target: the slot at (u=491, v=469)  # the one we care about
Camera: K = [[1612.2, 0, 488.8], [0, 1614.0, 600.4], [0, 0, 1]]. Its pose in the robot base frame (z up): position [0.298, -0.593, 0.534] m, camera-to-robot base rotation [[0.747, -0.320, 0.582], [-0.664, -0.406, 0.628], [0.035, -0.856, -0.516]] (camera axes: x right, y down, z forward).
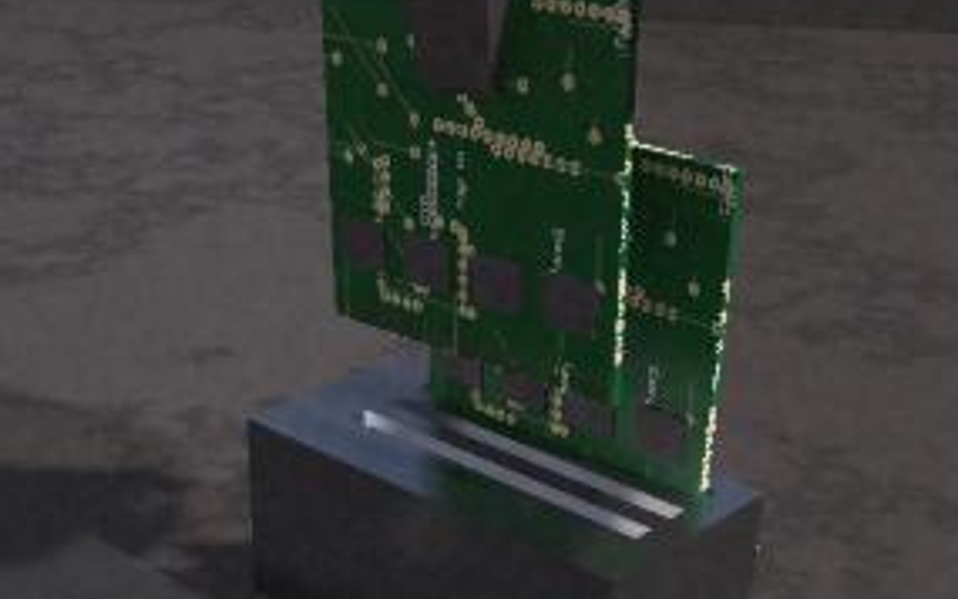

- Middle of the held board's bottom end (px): (468, 357)
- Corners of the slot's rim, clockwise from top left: (349, 416), (365, 409), (651, 529), (635, 538)
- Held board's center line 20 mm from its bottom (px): (468, 231)
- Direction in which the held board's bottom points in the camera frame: [0.00, 0.86, 0.50]
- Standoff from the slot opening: 17.6 mm
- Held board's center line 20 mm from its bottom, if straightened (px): (472, 231)
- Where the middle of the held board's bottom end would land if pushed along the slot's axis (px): (465, 458)

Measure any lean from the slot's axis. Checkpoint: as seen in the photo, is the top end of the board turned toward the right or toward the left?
left

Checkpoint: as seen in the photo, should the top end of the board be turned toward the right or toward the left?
right

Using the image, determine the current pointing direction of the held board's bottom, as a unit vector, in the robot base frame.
[0.01, -0.03, -1.00]

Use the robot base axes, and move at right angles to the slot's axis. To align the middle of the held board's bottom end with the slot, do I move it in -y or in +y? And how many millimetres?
5.4 mm -y

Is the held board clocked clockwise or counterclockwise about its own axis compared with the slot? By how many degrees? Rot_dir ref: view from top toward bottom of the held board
0 degrees

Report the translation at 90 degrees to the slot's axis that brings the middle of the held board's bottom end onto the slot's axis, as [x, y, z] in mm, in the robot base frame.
[0.7, -5.4, 0.0]

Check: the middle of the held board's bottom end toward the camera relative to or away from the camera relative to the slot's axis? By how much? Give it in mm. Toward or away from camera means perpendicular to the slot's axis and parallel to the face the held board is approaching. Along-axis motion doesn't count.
3.5 mm away

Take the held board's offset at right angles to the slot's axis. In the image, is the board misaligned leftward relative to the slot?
Yes

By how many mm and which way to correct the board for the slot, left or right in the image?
4.2 mm right

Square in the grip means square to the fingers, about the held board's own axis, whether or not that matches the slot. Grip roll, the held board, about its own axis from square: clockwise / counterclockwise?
Clockwise
